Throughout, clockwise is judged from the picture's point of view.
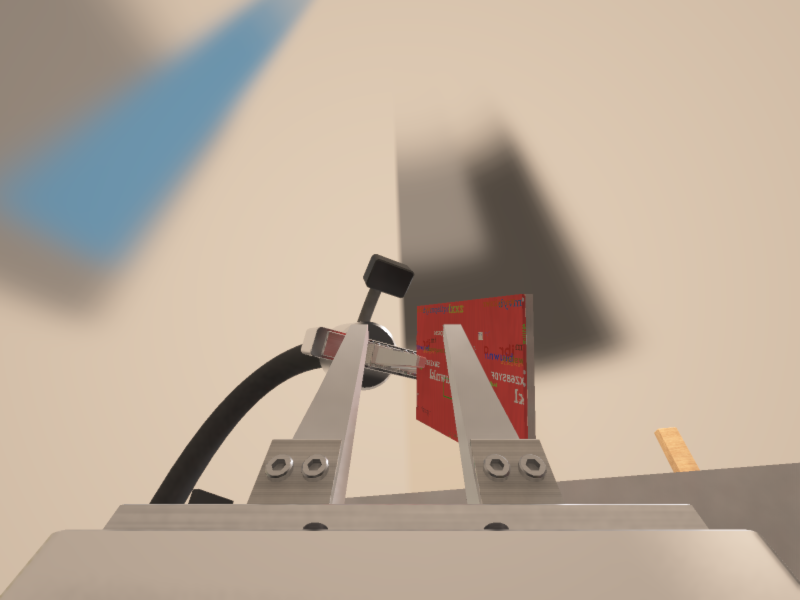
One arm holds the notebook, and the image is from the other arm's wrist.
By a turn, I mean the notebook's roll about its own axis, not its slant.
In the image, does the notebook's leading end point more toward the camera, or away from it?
Toward
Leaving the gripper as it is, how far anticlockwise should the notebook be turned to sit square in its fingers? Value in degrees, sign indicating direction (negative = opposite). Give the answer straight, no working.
-14
